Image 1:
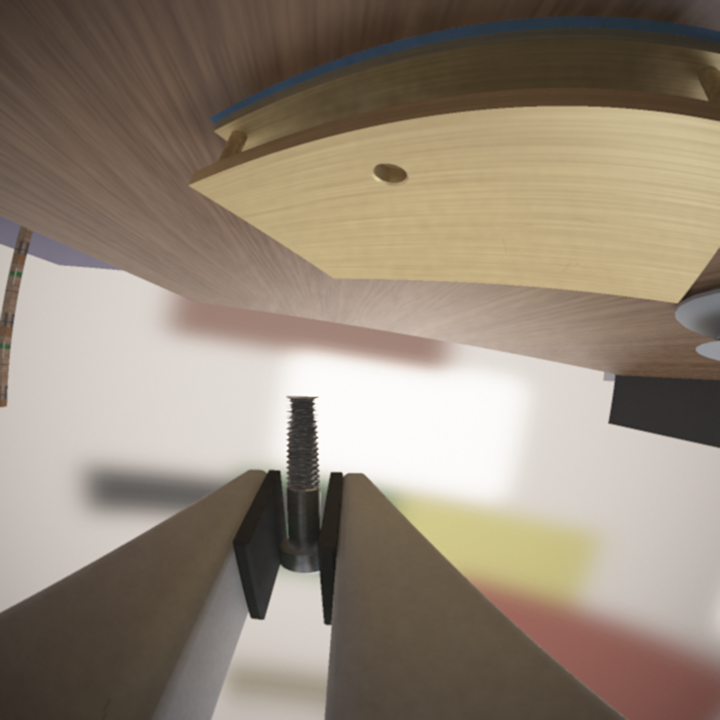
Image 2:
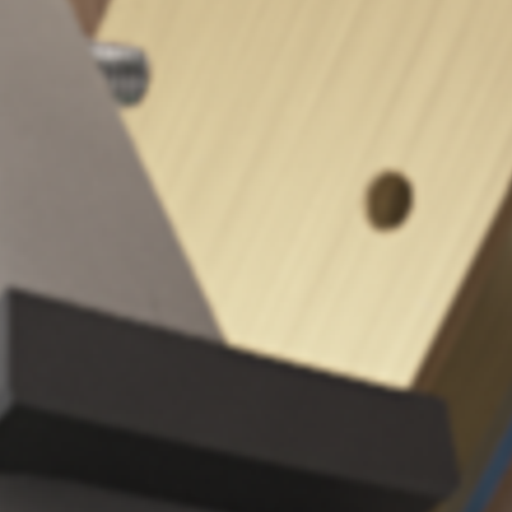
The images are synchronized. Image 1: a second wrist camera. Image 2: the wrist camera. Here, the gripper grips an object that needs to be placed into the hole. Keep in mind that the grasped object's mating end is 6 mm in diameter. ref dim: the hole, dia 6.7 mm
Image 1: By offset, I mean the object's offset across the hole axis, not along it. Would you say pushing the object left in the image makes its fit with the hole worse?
Yes
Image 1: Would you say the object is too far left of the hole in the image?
Yes
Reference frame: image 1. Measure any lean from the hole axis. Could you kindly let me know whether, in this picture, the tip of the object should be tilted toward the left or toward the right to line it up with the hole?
The tip should be tilted toward the right.
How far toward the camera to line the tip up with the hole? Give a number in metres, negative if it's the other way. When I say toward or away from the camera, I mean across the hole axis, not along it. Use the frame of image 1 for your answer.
0.001
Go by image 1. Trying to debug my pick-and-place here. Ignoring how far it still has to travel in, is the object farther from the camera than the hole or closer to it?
Farther
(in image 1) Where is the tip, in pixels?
(302, 395)
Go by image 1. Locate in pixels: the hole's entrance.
(389, 174)
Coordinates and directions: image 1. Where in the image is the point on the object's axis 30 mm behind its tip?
(305, 560)
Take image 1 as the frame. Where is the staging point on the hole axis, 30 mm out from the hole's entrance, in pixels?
(357, 319)
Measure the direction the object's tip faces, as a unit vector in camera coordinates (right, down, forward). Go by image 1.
[0.00, -0.99, 0.10]
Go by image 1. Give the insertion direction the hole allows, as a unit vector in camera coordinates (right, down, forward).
[0.21, -0.97, 0.10]
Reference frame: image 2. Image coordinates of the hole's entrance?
(387, 200)
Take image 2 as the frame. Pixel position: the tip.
(135, 77)
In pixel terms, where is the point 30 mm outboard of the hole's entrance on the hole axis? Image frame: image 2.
(202, 152)
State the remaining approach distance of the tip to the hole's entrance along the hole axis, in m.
0.045 m
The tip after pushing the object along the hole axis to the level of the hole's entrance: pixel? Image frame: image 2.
(426, 162)
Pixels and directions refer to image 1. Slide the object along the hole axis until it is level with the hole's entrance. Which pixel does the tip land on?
(357, 171)
